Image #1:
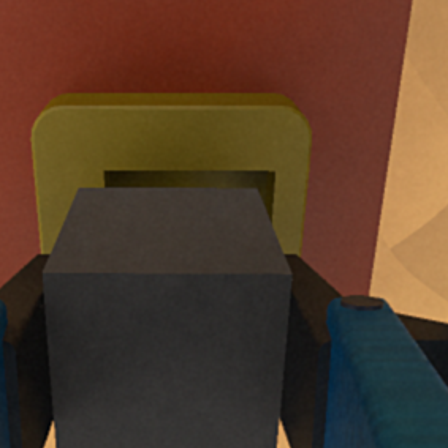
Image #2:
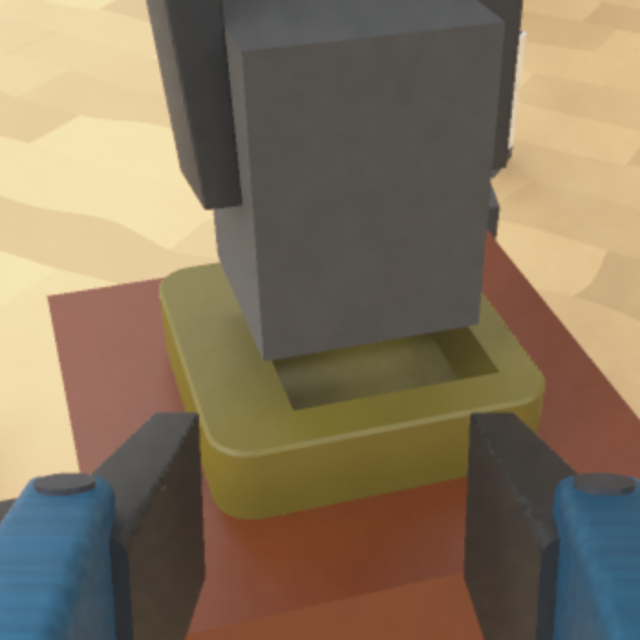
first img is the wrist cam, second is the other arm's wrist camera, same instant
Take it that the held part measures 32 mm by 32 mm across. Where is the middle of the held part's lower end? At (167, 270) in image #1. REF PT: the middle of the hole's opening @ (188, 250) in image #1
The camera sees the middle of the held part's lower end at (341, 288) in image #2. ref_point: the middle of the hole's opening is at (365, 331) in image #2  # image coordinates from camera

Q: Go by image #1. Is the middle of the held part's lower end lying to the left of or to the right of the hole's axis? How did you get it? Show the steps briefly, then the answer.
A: Leading end at (167, 270), hole at (188, 250)
Gap along the axis ≈ 9.0 mm
Pushed straight in, it lands at (167, 252)
Its miss has a component of 21.0 px to the left
Scale that way ≈ 5.0 px/mm
Offset = 21.0 / 5.0 = 4.2 mm
So: left
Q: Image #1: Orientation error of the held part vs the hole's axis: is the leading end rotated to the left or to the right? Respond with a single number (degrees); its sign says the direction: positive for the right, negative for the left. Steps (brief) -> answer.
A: Leading end at (167, 270)
30 mm back along its center line: (166, 343)
If it were straight, that would be at (167, 350)
The difference has a component of 0.1 px to the right
At about 6.57 px/mm, that's 0.1 / 6.57 = 0.0 mm
Its back end leans asin(0.0 / 30) = 0° that way
So: 0
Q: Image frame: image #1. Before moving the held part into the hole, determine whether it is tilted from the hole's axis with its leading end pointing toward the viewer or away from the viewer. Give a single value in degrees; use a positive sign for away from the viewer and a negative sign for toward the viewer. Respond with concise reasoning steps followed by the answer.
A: If it were straight, the held part would be seen about 24° from end-on
It's seen about 22° from end-on
Its back end leans 24 - 22 = 2° toward the viewer, so its leading end points away from the viewer
So: +2
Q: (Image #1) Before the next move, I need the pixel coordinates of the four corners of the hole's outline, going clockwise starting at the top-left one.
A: (103, 170), (275, 170), (264, 322), (110, 322)
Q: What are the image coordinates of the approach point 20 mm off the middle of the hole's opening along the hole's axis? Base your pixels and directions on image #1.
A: (191, 293)
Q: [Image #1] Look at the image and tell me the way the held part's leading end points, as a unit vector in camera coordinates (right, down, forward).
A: [0.00, -0.44, 0.90]
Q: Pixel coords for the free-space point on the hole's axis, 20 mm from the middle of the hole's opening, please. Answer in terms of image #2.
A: (367, 217)
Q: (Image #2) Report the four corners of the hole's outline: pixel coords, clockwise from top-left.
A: (243, 294), (426, 265), (499, 372), (293, 410)
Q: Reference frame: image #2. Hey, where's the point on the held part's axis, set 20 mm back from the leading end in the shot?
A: (339, 161)
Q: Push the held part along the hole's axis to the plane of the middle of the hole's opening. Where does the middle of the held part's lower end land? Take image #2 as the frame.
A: (341, 337)
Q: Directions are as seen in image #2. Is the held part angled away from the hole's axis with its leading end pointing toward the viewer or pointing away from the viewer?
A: toward
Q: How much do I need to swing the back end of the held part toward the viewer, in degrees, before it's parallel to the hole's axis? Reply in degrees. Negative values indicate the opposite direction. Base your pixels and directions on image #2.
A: +2
